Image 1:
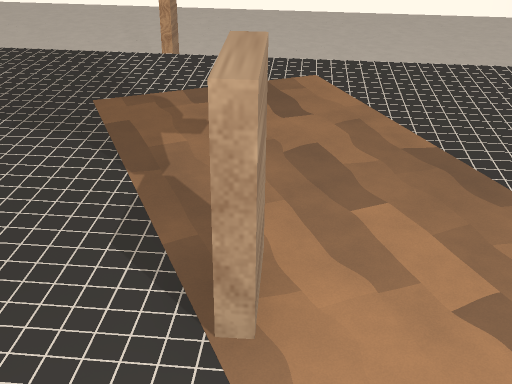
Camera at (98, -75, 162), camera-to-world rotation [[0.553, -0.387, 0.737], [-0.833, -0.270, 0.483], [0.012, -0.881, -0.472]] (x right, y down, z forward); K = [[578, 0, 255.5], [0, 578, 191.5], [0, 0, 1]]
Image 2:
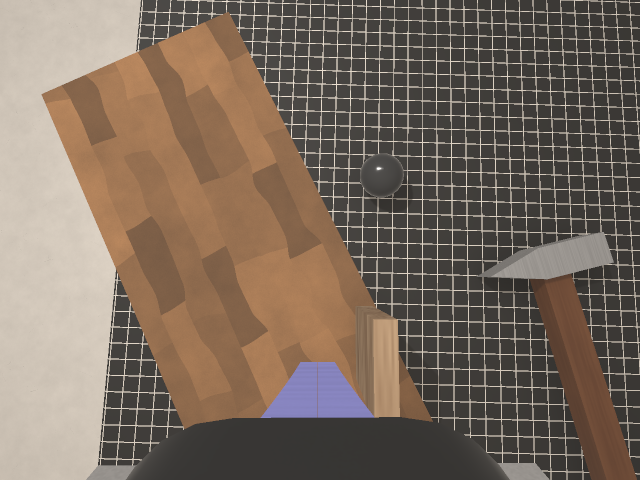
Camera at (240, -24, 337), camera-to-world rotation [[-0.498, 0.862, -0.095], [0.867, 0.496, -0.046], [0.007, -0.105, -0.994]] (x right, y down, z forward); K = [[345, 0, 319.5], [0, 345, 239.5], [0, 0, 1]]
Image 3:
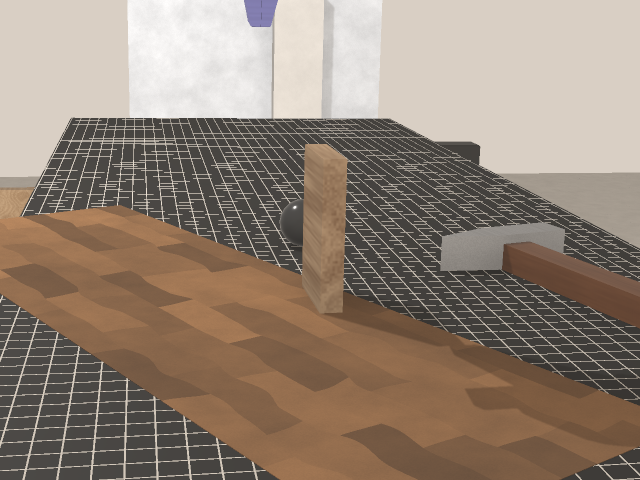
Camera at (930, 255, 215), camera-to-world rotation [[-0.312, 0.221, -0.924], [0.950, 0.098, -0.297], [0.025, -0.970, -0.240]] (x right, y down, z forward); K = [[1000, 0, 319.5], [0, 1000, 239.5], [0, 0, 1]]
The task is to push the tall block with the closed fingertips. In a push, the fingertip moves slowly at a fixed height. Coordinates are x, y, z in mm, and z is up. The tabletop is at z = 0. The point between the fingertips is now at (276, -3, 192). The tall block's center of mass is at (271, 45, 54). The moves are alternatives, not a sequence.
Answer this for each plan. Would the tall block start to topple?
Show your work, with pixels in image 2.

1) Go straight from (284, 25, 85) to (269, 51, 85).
Center of mass: (373, 354)
Path: (346, 365) to (388, 365)
The push is 85 mm up, and the edge of the base is 8 mm past the center of mass.
Tipping takes table friction over about 0.1, and most tables have more.
Answer: Yes

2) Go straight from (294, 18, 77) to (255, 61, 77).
Center of mass: (373, 354)
Path: (329, 369) to (407, 352)
The push is 77 mm up, and the edge of the base is 9 mm past the center of mass.
Tipping takes table friction over about 0.1, and most tables have more.
Answer: Yes
